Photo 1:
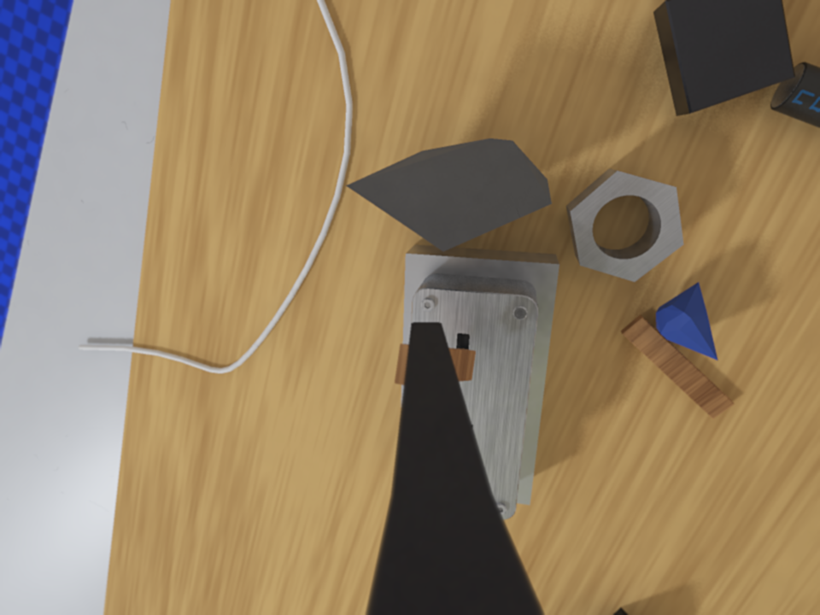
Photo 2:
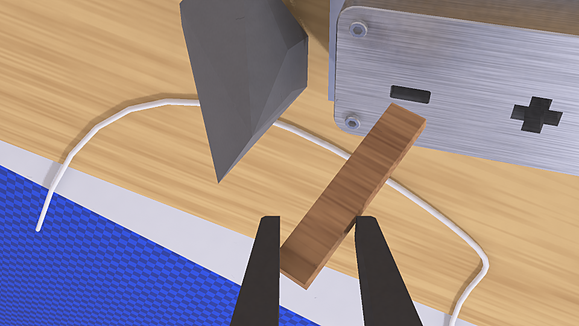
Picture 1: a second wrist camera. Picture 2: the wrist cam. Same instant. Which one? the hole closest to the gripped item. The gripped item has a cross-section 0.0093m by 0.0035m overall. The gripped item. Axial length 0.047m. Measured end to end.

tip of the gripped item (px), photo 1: (468, 364)
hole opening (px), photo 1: (462, 347)
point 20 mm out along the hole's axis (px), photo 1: (455, 372)
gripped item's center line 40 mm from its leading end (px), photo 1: (416, 364)
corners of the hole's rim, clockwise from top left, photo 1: (457, 332), (469, 334), (467, 362), (455, 360)
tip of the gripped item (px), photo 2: (408, 114)
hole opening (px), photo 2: (410, 94)
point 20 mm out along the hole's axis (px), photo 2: (395, 149)
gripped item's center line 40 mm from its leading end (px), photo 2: (308, 248)
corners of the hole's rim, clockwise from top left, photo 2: (391, 84), (431, 91), (428, 104), (389, 97)
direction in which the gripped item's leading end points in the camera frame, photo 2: [0.60, -0.74, 0.32]
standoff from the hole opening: 11.0 mm
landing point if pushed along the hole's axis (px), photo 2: (415, 85)
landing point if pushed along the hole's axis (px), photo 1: (471, 351)
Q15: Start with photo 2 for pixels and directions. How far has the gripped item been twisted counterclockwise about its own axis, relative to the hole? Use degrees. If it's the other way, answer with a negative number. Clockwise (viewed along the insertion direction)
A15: 0
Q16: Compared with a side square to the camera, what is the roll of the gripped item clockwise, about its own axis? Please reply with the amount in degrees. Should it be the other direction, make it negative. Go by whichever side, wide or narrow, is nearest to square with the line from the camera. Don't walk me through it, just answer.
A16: -19
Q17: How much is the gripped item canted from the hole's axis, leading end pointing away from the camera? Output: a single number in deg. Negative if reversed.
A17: -17
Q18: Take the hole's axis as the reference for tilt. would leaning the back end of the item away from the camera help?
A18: no
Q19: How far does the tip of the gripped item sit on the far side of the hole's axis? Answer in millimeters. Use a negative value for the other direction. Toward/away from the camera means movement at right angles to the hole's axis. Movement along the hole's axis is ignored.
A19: -3.1
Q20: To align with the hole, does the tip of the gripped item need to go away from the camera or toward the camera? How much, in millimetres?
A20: away, 3.1 mm
